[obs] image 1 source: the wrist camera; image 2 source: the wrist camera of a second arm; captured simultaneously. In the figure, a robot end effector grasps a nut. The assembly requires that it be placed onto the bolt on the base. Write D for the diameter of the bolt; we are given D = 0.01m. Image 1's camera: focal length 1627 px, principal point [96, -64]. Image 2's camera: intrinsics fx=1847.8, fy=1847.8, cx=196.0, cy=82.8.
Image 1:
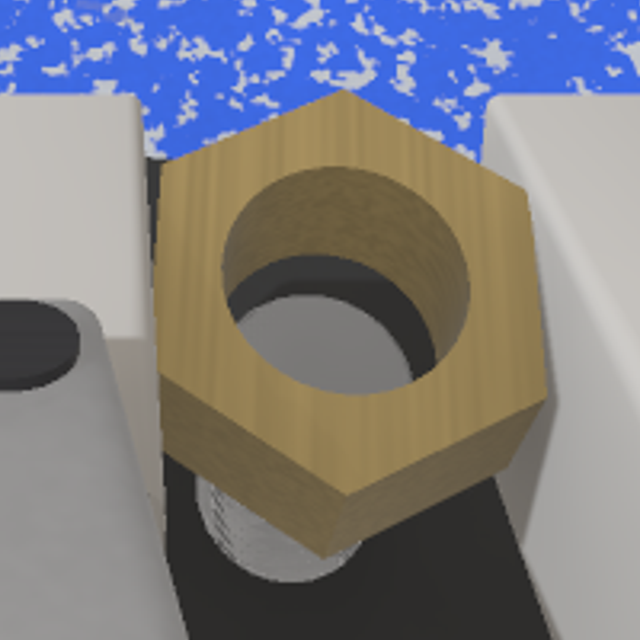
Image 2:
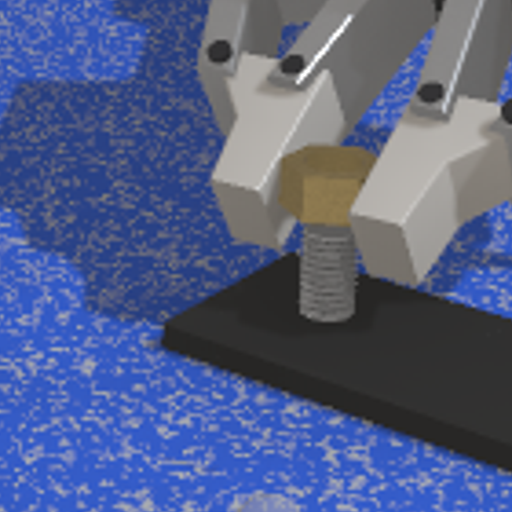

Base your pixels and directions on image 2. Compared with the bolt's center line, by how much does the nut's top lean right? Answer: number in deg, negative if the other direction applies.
0

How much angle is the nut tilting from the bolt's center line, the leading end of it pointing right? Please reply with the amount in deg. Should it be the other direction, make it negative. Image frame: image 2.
0

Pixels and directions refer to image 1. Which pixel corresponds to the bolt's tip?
[314, 385]

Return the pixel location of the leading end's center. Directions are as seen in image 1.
[323, 356]

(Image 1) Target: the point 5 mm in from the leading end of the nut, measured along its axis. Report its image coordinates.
[335, 310]

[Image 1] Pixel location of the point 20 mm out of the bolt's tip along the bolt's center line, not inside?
[370, 182]

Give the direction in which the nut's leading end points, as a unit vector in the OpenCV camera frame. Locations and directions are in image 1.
[0.00, 0.61, 0.79]

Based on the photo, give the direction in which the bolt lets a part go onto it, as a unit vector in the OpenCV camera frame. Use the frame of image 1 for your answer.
[0.00, 0.61, 0.79]

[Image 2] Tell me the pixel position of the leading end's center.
[331, 208]

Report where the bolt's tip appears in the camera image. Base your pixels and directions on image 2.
[330, 227]

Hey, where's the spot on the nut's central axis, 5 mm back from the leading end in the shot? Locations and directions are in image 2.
[333, 180]

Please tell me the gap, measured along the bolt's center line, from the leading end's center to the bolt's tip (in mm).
4

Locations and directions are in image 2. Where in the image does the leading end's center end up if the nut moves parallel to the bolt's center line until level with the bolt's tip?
[330, 227]

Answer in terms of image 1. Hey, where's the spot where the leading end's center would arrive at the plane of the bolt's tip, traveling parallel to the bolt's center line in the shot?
[315, 387]

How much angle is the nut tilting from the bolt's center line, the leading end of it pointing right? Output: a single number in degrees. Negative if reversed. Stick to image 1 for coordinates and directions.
0
